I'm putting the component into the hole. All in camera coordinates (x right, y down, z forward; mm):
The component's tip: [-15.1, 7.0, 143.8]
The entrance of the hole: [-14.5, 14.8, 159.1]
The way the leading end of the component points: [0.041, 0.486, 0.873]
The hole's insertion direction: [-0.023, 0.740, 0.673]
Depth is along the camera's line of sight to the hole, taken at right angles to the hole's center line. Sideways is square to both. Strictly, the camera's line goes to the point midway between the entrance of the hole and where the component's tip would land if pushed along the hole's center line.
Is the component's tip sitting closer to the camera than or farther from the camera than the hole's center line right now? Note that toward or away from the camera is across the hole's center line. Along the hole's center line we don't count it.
Closer

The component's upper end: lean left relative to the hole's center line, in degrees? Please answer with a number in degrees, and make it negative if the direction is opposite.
5.7

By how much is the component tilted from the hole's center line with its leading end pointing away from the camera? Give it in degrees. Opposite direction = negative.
18.1

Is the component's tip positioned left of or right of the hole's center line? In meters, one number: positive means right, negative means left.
-0.002
